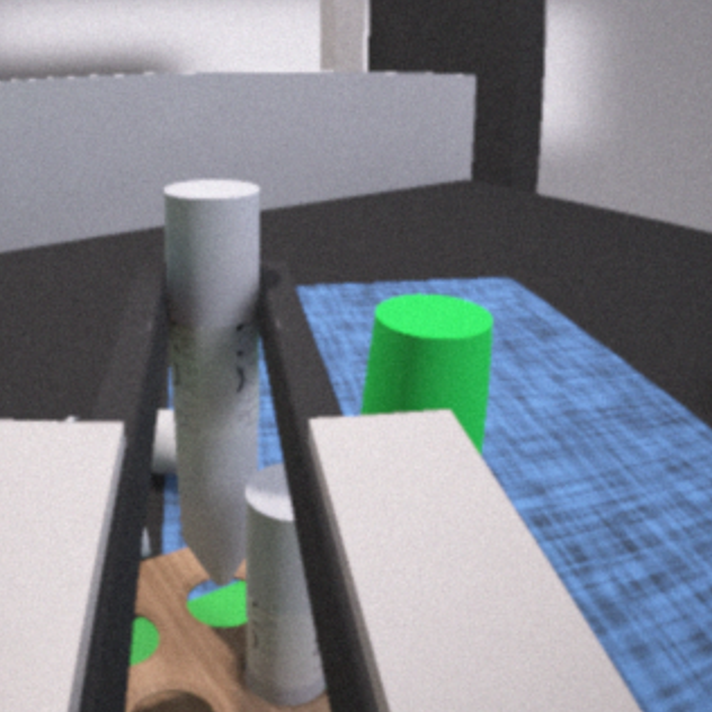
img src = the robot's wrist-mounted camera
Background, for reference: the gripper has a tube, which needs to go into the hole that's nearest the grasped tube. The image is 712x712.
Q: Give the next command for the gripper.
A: It's lined up and straight, so guide it straight in.
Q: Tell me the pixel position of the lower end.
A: (221, 579)
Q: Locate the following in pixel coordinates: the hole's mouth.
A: (224, 597)
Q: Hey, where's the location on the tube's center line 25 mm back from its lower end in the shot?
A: (218, 505)
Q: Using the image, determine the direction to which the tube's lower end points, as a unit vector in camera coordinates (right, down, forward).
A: [0.00, 0.97, 0.26]
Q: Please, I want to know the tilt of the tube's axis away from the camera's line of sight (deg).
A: 46
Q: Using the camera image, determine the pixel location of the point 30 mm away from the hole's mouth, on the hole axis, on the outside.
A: (221, 510)
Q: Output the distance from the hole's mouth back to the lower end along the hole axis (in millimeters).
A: 7
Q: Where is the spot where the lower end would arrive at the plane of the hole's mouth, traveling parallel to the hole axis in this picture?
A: (222, 597)
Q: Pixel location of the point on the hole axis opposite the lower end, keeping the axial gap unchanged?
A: (223, 579)
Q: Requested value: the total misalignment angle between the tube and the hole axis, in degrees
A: 0
